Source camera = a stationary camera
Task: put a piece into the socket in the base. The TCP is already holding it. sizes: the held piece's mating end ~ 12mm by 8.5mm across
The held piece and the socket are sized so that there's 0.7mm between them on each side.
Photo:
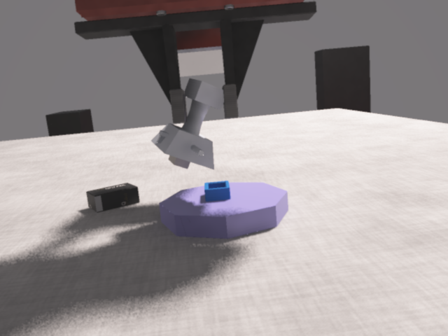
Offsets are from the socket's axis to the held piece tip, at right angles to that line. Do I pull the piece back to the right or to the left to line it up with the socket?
right
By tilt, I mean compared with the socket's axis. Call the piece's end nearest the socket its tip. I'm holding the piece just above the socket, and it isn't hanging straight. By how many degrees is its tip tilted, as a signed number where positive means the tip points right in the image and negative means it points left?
-27°
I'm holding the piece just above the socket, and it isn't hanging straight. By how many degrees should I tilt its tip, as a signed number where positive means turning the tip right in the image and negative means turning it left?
27°
